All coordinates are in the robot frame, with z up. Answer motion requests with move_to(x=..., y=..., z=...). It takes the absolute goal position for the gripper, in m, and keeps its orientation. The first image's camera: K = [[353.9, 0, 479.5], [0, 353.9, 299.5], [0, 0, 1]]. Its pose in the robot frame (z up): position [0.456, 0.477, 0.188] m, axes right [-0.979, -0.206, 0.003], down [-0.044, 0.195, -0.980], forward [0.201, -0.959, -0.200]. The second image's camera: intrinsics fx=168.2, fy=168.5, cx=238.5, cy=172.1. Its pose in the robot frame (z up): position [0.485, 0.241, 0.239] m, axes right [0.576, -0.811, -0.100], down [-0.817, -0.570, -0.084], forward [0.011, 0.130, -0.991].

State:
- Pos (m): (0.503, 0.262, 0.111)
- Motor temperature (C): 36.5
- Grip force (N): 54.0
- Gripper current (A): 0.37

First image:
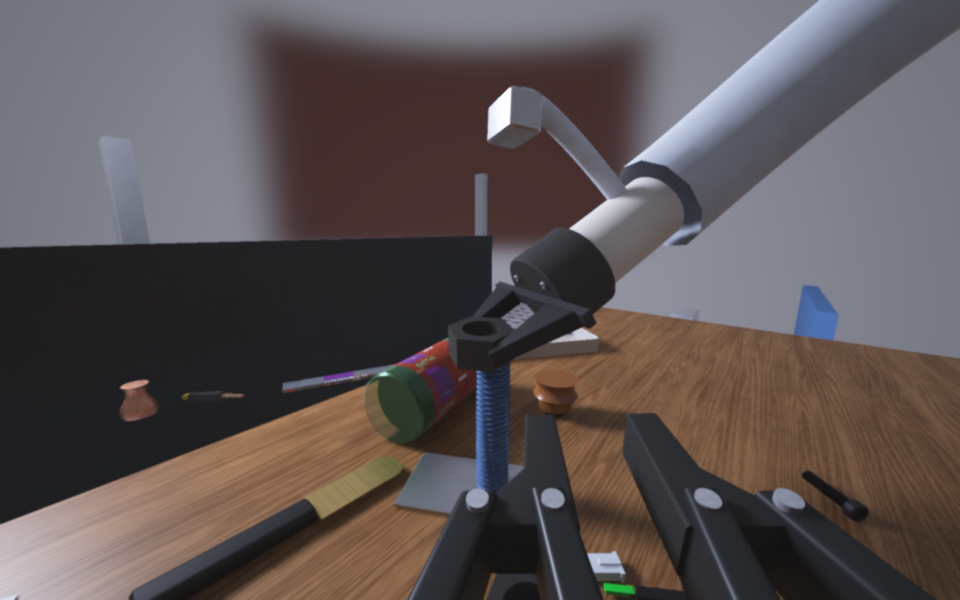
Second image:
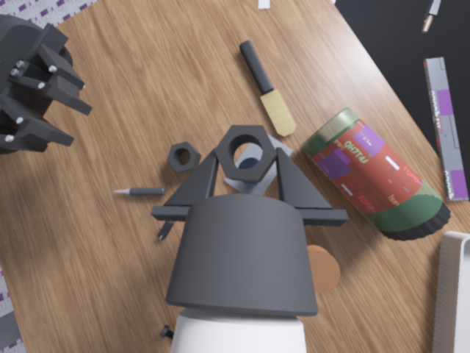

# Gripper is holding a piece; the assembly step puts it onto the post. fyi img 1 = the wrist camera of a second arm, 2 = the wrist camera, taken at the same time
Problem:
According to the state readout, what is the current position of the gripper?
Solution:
(0.503, 0.262, 0.111)
